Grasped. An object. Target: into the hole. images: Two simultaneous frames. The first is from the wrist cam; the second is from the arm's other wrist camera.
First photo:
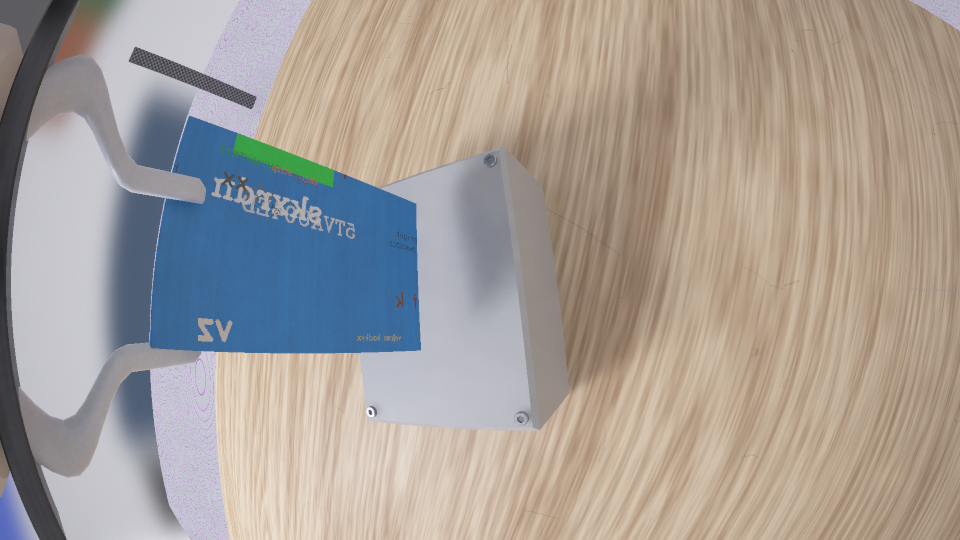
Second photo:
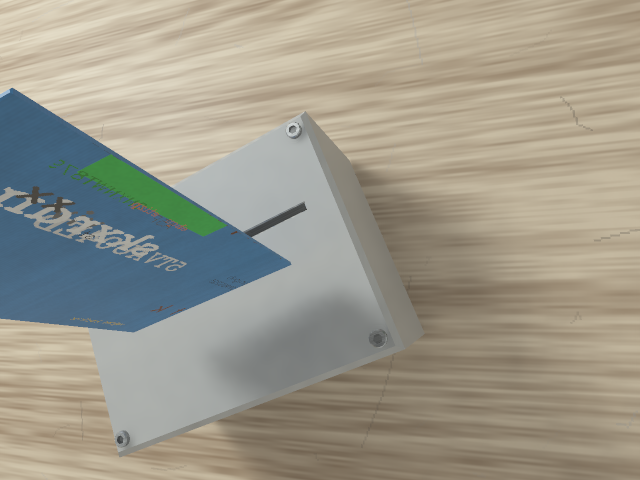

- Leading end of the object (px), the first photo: (417, 274)
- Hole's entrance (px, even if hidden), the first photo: (400, 267)
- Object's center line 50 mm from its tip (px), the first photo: (292, 248)
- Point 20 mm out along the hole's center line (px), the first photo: (367, 263)
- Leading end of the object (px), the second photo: (209, 298)
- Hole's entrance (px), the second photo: (232, 242)
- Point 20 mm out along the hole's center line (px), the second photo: (196, 234)
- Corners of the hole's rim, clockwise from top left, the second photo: (164, 272), (303, 202), (306, 209), (166, 278)
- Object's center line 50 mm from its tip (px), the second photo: (75, 261)
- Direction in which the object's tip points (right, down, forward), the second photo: [0.29, 0.26, 0.92]
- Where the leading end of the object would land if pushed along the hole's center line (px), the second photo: (232, 298)
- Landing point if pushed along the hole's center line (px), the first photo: (436, 276)
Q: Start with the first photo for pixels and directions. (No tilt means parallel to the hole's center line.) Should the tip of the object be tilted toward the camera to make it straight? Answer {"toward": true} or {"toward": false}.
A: {"toward": false}
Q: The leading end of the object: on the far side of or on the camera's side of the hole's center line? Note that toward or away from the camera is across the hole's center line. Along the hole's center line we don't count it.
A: Camera's side
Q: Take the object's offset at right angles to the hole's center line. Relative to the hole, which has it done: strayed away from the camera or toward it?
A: toward
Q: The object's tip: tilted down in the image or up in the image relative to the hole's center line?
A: Down
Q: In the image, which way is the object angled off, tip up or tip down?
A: Tip down
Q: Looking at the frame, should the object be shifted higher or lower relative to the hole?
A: Higher
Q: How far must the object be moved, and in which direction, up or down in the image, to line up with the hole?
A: 1.8 mm up
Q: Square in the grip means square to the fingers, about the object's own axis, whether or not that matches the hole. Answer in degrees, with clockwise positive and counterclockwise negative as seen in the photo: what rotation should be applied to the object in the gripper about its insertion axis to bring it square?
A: +10°
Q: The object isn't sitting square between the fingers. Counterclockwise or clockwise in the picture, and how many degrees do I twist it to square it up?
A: Clockwise, 10°
